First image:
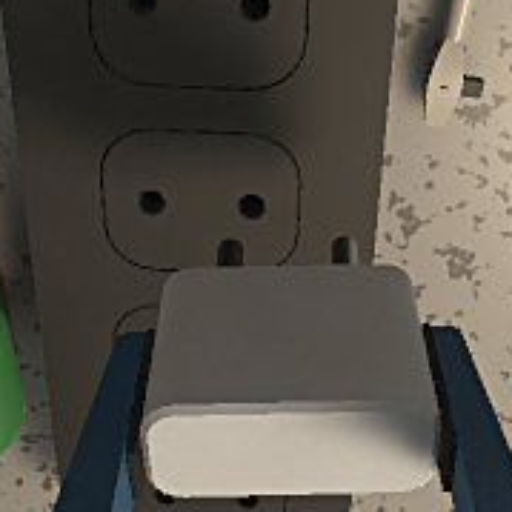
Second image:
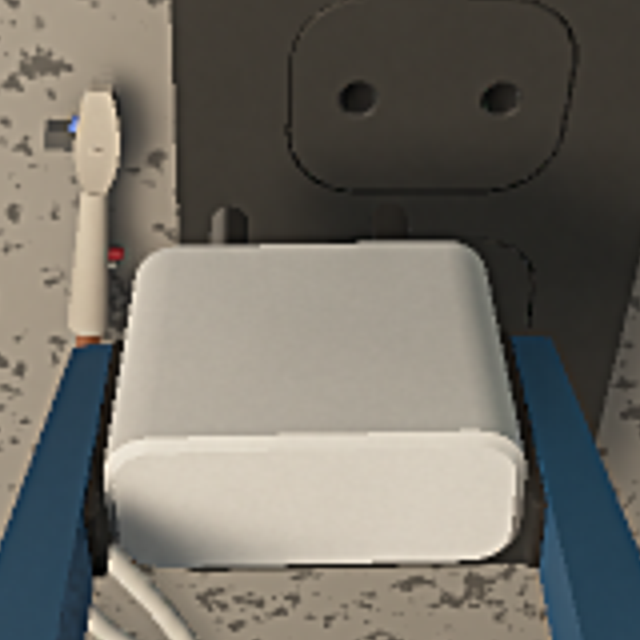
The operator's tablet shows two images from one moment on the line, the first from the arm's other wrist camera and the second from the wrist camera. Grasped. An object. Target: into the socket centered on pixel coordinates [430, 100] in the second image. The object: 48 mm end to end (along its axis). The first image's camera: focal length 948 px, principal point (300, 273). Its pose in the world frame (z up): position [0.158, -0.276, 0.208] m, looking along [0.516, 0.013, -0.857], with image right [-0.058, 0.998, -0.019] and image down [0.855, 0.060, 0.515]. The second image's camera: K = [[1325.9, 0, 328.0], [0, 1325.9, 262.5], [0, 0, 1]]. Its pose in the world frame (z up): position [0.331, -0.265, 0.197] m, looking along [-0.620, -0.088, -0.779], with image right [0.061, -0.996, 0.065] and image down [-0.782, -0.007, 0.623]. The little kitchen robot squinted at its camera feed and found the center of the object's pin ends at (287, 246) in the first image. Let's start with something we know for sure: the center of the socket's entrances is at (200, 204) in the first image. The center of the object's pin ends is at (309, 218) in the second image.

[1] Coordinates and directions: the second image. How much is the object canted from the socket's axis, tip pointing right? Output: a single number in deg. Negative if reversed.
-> 2
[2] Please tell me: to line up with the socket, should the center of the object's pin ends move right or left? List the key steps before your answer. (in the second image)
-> Tip at (309, 218), socket at (430, 100)
Gap along the axis ≈ 21.1 mm
Pushed straight in, it lands at (301, 123)
Its miss has a component of 131.2 px left
Scale that way ≈ 7.59 px/mm
Offset = 131.2 / 7.59 = 17.3 mm
So: Right
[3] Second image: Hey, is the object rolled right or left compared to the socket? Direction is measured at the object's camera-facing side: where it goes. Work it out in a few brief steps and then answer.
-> Across its tip, its midline runs from (212, 220) to (406, 216)
Matched to the socket, that would run from (212, 216) to (406, 220)
So it's rolled about 3° left
So: Left
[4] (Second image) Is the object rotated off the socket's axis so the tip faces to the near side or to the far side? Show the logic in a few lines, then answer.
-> Tip at (309, 218)
30 mm back along its center line: (313, 379)
If it were straight, that would be at (325, 393)
The difference has a component of 15.4 px to the near side
At about 7.12 px/mm, that's 15.4 / 7.12 = 2.2 mm
Its back end leans asin(2.2 / 30) = 4° that way, so its tip points to the far side
So: Far side
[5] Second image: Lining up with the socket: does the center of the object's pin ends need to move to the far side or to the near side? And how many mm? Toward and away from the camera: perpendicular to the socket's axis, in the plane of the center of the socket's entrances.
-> Near side, 0.2 mm
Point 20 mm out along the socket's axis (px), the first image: (188, 257)
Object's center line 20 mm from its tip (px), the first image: (288, 319)
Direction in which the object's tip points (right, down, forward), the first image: [-0.02, -0.57, 0.82]
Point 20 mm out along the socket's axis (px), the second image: (451, 188)
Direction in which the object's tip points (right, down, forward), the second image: [-0.02, -0.57, 0.82]
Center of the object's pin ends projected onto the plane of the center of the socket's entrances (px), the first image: (290, 191)
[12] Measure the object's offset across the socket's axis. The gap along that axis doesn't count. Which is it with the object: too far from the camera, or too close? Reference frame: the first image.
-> Too close to the camera, 5.7 mm.
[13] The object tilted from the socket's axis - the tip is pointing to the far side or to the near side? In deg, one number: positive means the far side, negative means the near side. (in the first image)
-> -3
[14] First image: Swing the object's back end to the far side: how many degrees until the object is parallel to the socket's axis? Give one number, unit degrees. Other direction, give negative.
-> -3
